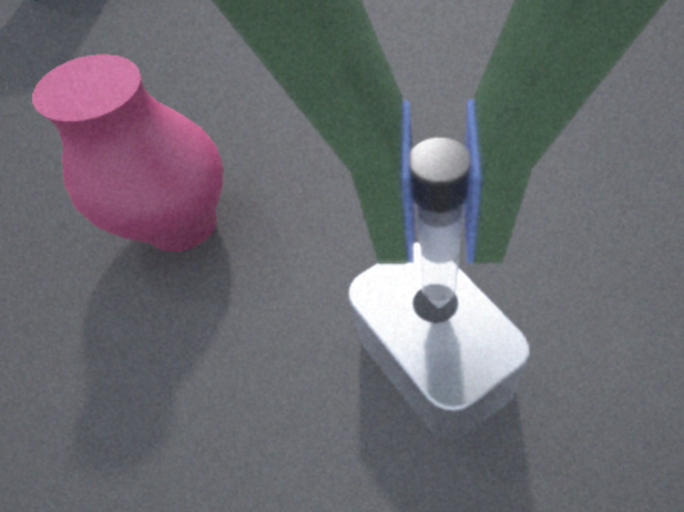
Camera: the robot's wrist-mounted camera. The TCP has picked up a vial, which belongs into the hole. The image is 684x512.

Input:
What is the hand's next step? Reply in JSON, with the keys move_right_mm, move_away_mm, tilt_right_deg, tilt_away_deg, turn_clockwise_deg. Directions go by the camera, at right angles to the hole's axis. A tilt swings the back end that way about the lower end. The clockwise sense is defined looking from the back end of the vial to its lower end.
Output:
{"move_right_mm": -1.0, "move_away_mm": 0.6, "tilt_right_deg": 0, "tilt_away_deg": 0, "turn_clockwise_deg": 0}
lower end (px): [439, 304]
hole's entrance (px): [435, 302]
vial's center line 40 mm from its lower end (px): [439, 188]
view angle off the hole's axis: 33°
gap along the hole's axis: 0.2 mm
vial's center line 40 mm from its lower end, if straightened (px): [439, 187]
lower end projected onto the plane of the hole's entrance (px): [439, 304]
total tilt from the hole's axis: 0°
